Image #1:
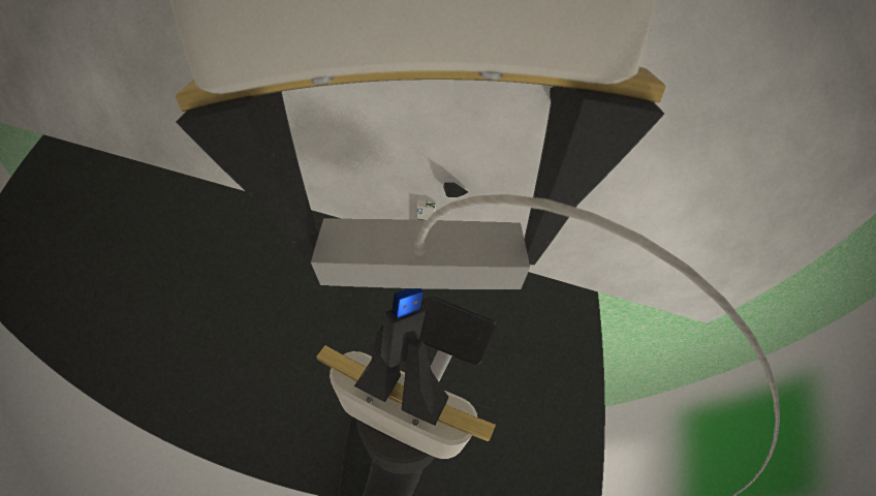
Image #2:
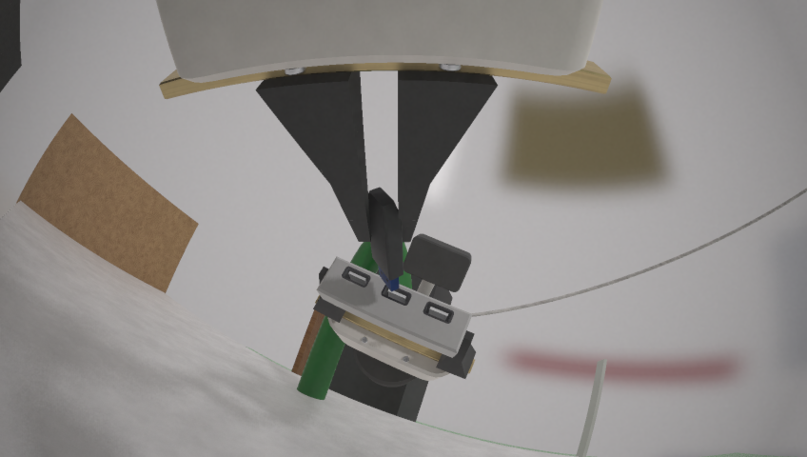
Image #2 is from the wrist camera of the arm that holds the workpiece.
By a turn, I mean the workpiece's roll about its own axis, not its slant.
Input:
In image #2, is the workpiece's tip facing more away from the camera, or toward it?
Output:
away
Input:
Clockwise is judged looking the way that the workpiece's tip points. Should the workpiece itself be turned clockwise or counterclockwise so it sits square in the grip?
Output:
clockwise
